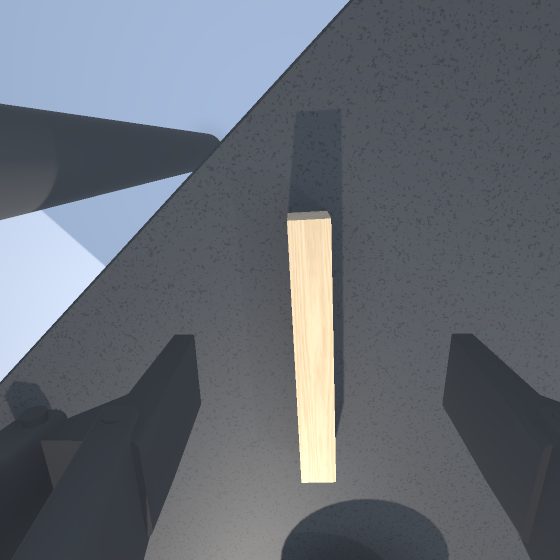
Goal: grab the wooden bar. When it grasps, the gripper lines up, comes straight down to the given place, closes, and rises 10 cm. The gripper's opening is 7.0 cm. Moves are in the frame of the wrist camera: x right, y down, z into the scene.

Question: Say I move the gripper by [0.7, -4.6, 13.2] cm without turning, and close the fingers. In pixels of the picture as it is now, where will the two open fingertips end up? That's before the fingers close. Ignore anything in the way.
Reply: [254, 247] and [367, 245]

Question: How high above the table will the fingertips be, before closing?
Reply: 3.7 cm

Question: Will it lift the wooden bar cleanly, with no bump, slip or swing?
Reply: No

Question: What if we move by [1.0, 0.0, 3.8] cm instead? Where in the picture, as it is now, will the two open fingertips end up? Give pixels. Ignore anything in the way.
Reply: [246, 347] and [431, 346]

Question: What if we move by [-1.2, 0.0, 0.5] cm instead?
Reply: [161, 366] and [397, 366]

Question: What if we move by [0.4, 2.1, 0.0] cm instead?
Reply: [213, 443] and [462, 444]

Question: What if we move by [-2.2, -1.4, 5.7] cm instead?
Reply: [173, 307] and [336, 306]

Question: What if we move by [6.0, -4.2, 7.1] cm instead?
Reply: [358, 245] and [511, 243]

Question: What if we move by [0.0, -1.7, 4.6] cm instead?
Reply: [221, 302] and [397, 300]

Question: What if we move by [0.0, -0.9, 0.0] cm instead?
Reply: [197, 340] and [446, 340]
